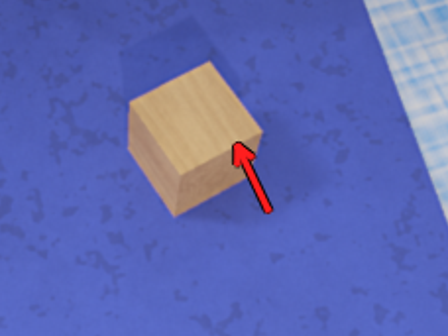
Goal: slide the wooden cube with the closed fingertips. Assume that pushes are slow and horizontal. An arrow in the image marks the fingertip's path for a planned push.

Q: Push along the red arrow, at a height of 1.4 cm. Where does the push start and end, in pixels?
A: From [268, 210] to [237, 146]

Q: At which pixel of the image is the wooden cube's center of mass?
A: [191, 140]

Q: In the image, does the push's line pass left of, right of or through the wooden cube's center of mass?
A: Right of it

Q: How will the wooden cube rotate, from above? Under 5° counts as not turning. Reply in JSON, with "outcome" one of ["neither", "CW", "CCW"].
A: {"outcome": "CCW"}
